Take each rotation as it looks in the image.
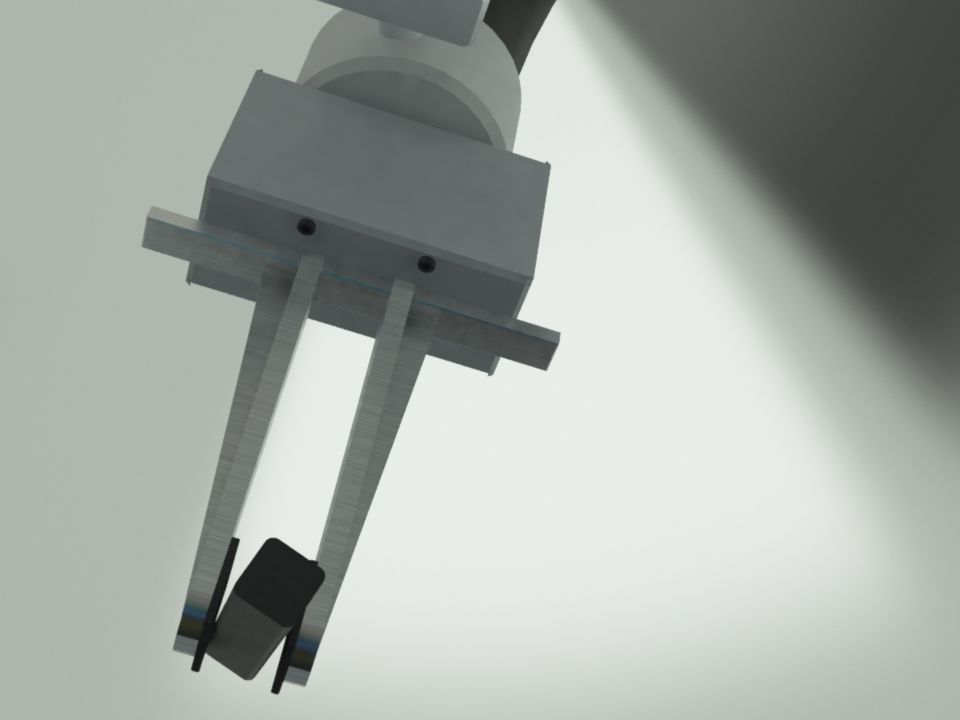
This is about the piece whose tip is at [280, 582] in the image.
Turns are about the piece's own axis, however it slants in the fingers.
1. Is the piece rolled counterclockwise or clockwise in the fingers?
clockwise
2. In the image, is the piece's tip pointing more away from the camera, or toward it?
toward
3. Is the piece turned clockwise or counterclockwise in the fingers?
clockwise
